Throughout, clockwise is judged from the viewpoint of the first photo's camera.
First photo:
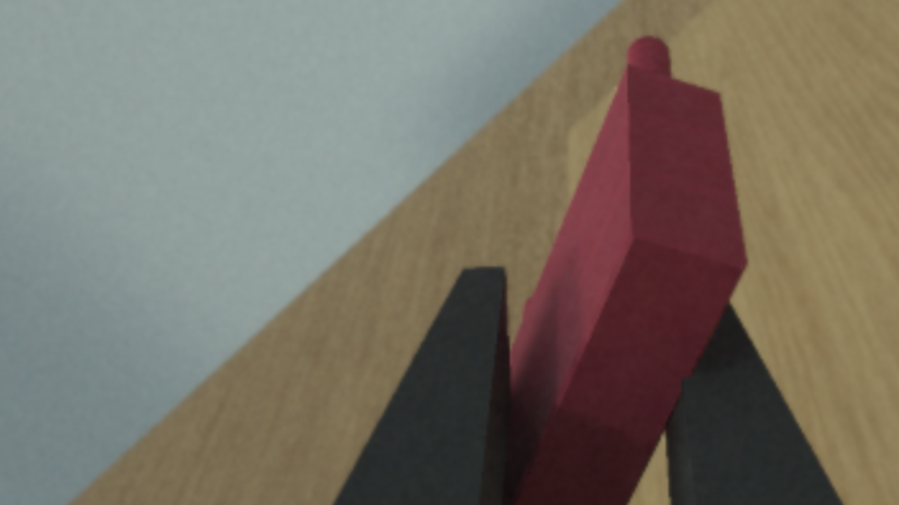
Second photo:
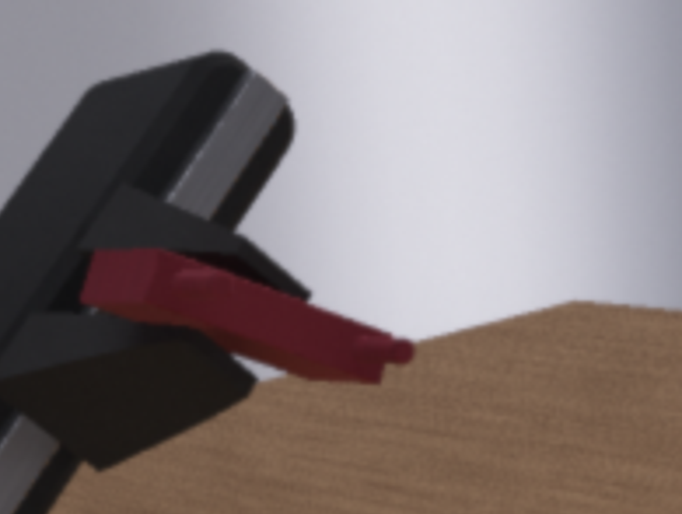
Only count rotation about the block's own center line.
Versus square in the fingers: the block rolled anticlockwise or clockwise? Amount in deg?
19 degrees clockwise
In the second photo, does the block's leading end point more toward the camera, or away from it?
Toward
